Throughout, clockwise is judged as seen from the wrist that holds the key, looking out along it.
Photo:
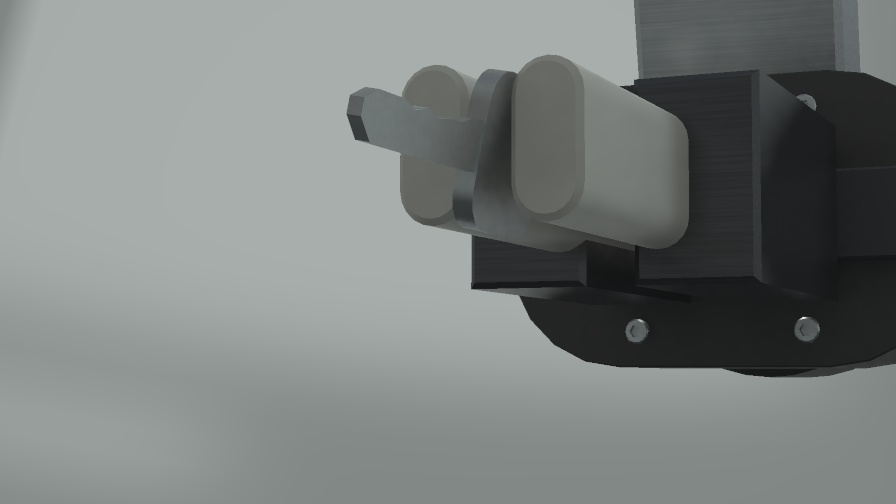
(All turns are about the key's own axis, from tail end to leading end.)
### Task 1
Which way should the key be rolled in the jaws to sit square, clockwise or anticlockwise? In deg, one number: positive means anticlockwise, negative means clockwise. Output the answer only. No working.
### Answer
-12
